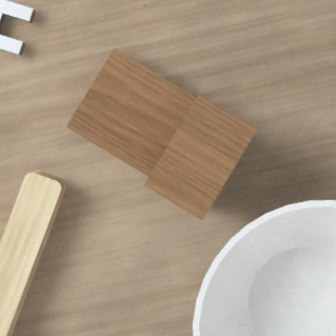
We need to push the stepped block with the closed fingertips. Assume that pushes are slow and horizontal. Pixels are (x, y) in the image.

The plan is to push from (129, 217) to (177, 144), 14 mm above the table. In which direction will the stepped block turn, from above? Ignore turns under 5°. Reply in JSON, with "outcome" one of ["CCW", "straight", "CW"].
{"outcome": "straight"}
